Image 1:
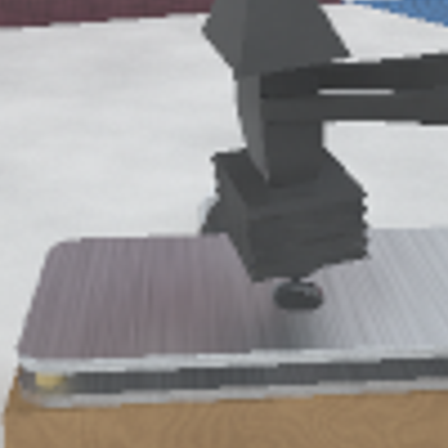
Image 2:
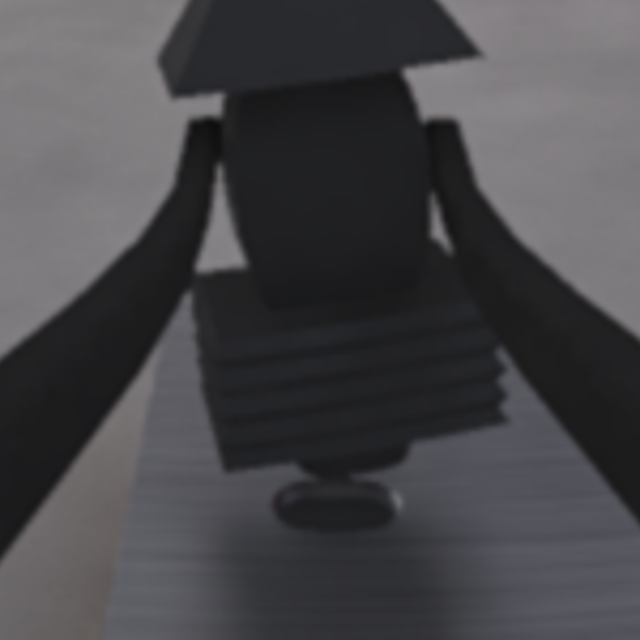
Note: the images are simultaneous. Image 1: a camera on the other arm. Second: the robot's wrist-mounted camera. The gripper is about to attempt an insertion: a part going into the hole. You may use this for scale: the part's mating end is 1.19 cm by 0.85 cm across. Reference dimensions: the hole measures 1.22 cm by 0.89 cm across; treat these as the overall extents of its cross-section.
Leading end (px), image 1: (293, 263)
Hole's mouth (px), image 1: (297, 295)
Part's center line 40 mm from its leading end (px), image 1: (273, 56)
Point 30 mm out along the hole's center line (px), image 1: (299, 138)
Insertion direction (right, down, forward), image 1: [0.00, 0.96, 0.28]
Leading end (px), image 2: (353, 457)
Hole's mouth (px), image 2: (336, 505)
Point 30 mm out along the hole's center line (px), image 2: (341, 249)
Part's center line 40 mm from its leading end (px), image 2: (314, 82)
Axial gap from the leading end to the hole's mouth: 5.7 mm
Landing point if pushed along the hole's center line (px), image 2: (351, 501)
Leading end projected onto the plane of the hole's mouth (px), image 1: (292, 292)
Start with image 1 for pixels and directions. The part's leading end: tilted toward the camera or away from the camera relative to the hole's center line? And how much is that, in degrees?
Away, 7 degrees
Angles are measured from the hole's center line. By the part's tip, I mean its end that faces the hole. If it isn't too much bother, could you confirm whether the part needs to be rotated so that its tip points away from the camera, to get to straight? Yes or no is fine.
No
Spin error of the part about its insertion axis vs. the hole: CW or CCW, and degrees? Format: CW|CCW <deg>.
CCW 10
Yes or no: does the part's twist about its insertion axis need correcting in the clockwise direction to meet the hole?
Yes
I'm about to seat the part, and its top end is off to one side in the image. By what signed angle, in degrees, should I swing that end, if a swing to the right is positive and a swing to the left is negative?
5°
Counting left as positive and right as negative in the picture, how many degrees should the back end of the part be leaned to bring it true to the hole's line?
-5°
